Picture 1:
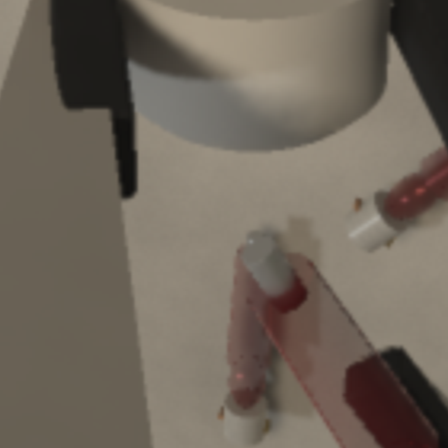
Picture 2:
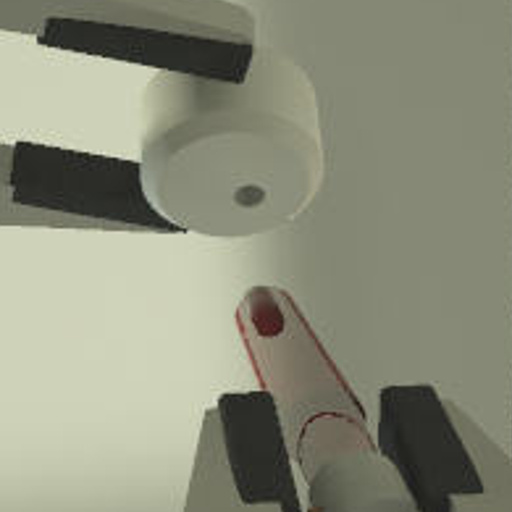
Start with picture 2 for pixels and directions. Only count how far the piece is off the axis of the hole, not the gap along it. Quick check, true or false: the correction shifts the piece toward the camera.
False

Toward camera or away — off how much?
2.9 mm toward the camera.

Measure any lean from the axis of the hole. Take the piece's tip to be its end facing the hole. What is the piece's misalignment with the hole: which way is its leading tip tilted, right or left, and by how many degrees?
Left, 10 degrees

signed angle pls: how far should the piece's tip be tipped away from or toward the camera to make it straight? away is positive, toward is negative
-26°
